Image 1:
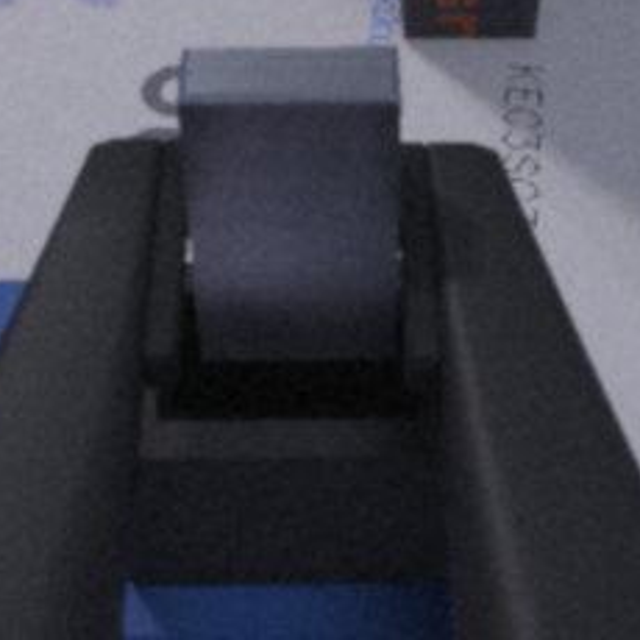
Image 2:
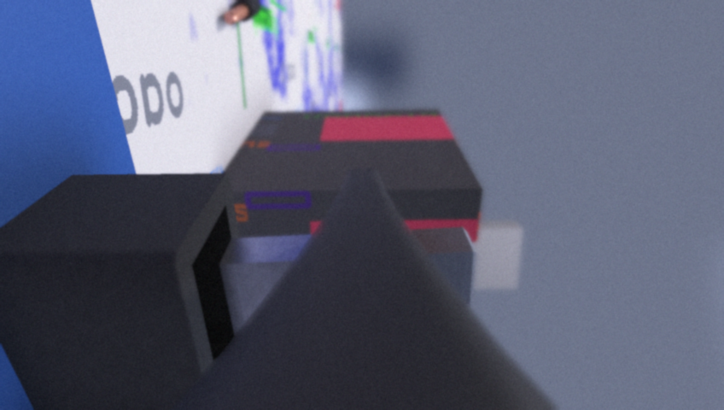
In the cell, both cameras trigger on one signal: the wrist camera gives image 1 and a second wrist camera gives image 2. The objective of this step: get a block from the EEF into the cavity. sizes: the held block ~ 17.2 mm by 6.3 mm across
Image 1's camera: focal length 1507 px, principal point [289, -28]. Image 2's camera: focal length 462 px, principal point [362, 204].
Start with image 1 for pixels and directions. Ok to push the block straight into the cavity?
Yes. It's lined up and straight, so push it straight in.
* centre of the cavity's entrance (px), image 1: [297, 352]
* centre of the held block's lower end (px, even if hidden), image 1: [298, 335]
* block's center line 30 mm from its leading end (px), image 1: [290, 91]
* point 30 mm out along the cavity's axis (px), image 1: [301, 115]
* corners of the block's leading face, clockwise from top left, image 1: [212, 313], [385, 312], [388, 357], [209, 359]
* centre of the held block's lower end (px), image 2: [232, 304]
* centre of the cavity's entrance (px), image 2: [226, 311]
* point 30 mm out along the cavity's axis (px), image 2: [449, 309]
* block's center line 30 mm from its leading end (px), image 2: [451, 293]
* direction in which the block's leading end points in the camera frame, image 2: [-1.00, 0.05, 0.00]
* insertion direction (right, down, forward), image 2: [-1.00, 0.01, 0.00]
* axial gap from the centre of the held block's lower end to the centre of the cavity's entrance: 0 mm
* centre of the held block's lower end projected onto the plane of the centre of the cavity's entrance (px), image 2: [229, 304]
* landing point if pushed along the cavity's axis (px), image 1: [298, 338]
